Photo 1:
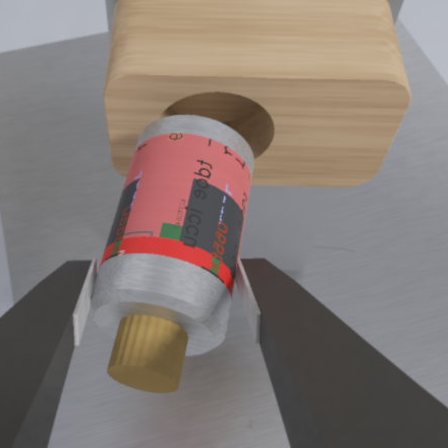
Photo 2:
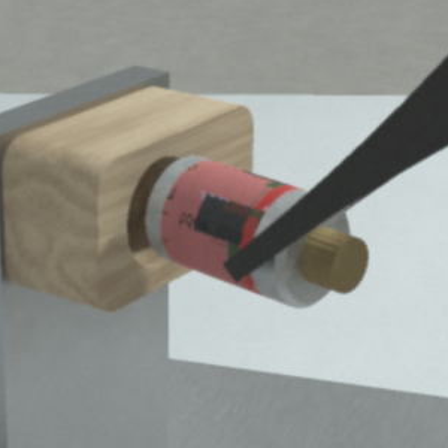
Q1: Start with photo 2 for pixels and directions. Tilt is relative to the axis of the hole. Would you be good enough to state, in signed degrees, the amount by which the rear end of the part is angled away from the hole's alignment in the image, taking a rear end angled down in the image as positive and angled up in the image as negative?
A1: +4°
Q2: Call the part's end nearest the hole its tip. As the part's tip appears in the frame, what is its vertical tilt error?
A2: Tip tilted up
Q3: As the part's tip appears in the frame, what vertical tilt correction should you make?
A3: Tip tilted down
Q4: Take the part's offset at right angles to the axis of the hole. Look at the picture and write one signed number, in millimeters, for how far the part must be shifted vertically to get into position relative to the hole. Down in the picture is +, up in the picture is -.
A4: +3 mm
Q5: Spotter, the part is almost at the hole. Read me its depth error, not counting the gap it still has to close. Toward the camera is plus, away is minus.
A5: +7 mm
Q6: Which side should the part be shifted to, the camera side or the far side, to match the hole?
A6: The far side, 7 mm.
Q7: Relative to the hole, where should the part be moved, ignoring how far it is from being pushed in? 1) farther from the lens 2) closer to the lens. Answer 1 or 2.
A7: 1
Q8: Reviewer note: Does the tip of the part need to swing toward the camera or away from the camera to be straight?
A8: The tip needs to swing 9° toward the camera.
